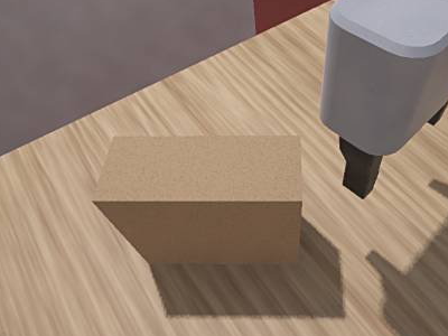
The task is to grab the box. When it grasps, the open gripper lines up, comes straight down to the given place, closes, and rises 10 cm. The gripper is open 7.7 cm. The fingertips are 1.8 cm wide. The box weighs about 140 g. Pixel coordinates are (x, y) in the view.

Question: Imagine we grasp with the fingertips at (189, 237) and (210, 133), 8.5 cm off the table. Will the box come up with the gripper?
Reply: Yes
